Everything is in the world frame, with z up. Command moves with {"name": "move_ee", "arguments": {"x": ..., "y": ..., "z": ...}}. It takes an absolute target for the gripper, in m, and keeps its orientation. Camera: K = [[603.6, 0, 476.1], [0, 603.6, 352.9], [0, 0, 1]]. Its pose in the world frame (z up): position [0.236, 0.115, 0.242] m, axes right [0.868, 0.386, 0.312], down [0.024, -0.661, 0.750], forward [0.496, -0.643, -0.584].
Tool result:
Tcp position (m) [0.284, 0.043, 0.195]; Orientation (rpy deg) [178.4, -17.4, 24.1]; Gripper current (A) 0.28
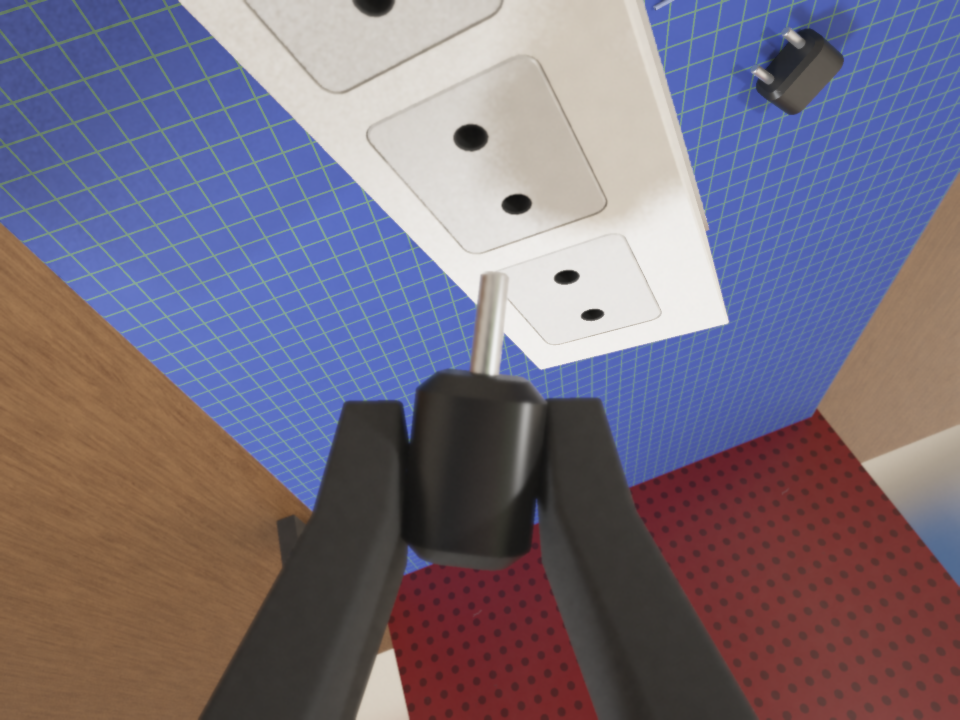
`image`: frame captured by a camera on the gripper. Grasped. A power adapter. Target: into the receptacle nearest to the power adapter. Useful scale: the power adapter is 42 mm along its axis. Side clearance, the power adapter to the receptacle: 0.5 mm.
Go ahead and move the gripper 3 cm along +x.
{"name": "move_ee", "arguments": {"x": 0.314, "y": 0.043, "z": 0.195}}
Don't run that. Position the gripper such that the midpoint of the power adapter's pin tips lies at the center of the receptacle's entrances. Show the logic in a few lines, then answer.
Now at [0.284, 0.043, 0.195]
Move by [0.007, 0.006, -0.024]
x: 0.284 + 0.007 = 0.291
y: 0.043 + 0.006 = 0.049
z: 0.195 - 0.024 = 0.171
Final answer: {"name": "move_ee", "arguments": {"x": 0.291, "y": 0.049, "z": 0.171}}
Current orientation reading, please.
[178.4, -17.4, 24.1]
